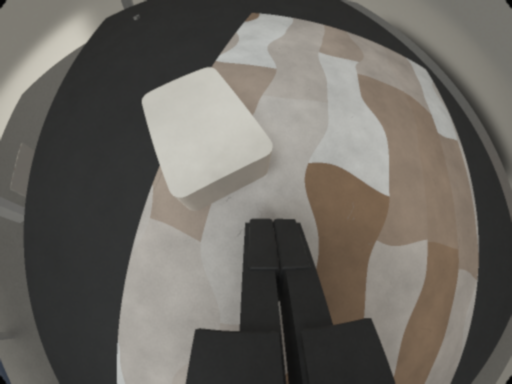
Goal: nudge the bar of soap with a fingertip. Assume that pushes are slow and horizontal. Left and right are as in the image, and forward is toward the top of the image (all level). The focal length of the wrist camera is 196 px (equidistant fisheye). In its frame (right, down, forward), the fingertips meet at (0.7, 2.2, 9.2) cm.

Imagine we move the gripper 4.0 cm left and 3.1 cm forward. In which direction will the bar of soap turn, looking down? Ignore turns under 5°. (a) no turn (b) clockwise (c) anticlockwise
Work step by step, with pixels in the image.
The push goes from (271, 236) to (195, 177).
In the image, it goes mostly left.
The center of mass is at (199, 128).
The push's line passes below the center of mass.
Pushing left, below the center of mass, turns it clockwise.
Answer: b

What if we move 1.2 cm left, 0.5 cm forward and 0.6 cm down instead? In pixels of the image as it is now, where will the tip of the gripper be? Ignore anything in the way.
(246, 229)
